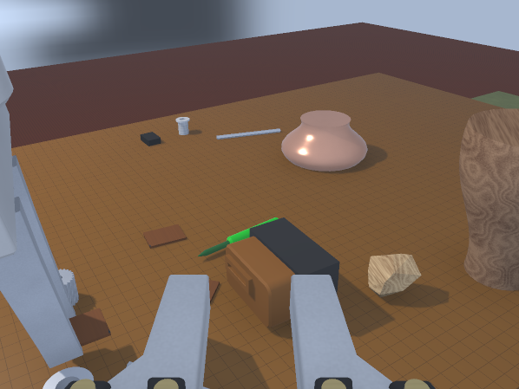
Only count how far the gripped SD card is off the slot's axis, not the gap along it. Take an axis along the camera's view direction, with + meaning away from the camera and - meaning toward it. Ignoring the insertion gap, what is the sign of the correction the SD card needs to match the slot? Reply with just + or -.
-
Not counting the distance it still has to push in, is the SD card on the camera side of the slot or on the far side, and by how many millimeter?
On the far side, 4 mm.
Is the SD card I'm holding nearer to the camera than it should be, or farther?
It's farther than it should be.
